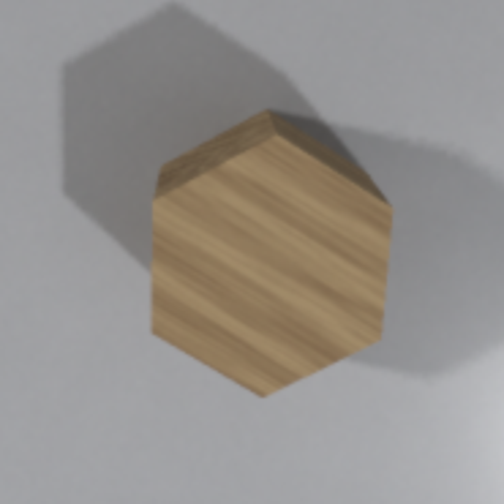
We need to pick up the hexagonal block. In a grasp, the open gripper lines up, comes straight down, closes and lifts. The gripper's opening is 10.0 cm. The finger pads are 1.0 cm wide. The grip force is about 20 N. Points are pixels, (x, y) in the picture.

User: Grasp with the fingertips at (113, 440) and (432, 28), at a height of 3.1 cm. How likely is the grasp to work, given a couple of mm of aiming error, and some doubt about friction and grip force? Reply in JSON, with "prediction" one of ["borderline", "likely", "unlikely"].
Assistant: {"prediction": "likely"}
